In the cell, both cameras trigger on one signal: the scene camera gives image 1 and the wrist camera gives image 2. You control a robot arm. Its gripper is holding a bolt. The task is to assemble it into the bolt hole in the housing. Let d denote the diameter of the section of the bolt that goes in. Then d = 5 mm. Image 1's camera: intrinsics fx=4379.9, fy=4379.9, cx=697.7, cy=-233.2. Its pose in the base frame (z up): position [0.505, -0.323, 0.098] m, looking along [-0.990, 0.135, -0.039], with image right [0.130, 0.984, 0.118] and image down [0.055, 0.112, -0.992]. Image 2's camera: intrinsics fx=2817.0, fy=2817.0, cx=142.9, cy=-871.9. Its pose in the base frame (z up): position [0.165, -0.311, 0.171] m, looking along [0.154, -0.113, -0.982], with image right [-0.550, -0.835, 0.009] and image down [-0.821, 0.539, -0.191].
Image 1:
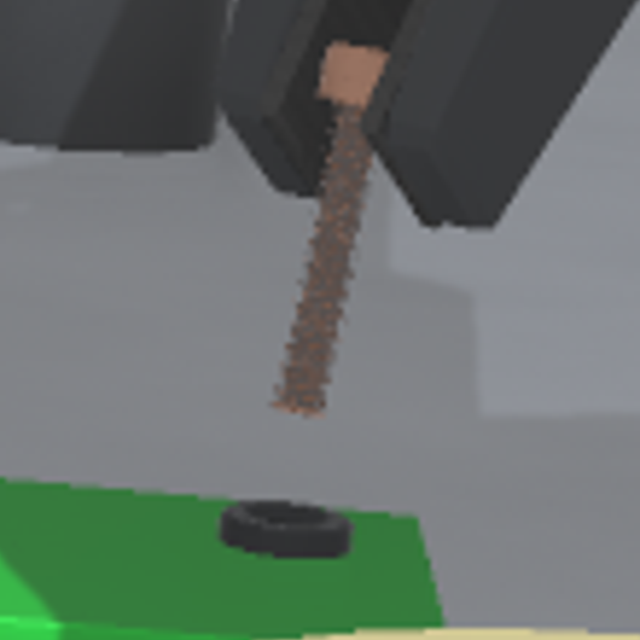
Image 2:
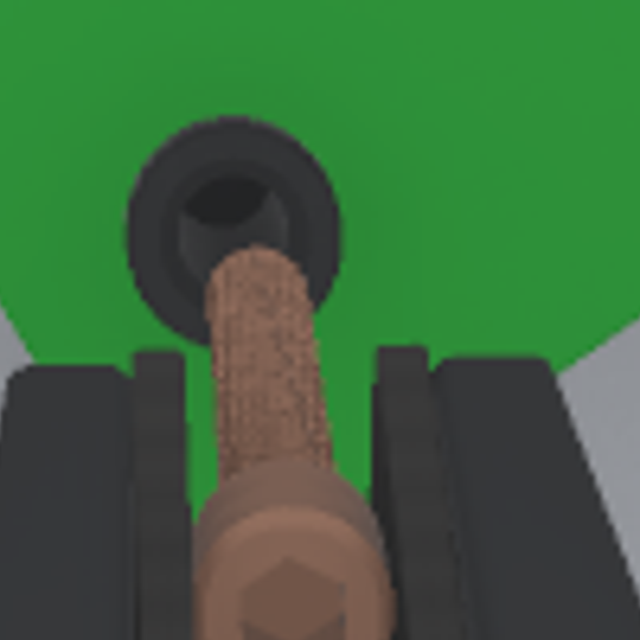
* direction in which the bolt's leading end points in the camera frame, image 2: [0.00, 0.03, 1.00]
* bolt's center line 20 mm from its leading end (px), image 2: (277,482)
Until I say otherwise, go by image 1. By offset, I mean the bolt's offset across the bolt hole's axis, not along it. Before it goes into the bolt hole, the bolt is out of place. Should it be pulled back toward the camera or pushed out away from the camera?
Pulled back
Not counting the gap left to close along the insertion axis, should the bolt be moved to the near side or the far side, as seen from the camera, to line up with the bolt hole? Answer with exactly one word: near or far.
near
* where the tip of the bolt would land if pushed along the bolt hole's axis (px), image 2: (249,260)
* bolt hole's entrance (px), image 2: (234,238)
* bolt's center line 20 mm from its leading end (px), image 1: (346,179)
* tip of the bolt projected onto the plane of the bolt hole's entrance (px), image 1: (286,511)
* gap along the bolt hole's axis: 9 mm
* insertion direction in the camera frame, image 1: [-0.12, 0.99, 0.04]
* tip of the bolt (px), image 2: (257,295)
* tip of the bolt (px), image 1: (298,412)
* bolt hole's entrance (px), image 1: (287,514)
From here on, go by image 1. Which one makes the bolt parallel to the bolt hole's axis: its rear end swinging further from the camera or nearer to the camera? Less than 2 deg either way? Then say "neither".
nearer
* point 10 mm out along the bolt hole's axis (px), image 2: (243,278)
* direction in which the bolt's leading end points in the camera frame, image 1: [-0.20, 0.97, -0.11]
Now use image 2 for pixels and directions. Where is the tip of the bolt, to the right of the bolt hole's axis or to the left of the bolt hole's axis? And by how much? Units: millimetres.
1 mm right
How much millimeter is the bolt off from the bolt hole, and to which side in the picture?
1 mm to the right
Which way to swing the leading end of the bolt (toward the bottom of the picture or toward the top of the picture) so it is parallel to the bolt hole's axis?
down
